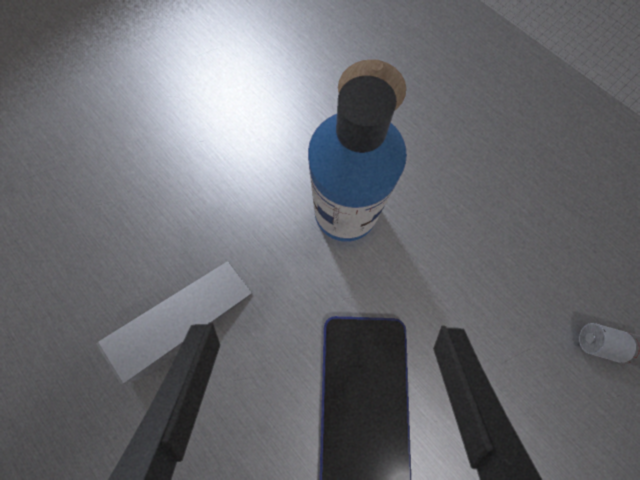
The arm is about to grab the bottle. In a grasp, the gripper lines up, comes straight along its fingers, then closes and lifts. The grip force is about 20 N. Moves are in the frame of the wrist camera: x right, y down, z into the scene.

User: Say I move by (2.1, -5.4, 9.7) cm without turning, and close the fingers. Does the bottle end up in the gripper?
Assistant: No.

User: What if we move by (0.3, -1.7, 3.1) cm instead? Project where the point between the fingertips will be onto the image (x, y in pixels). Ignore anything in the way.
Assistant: (331, 277)

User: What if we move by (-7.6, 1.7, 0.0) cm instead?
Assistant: (115, 383)

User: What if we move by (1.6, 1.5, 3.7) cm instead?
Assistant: (357, 342)

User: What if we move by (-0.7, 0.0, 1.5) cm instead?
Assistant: (309, 323)

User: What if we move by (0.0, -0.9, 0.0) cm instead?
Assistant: (326, 310)

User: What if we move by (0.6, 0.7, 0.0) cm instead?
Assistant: (344, 355)

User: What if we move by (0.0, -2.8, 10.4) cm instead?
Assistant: (323, 249)
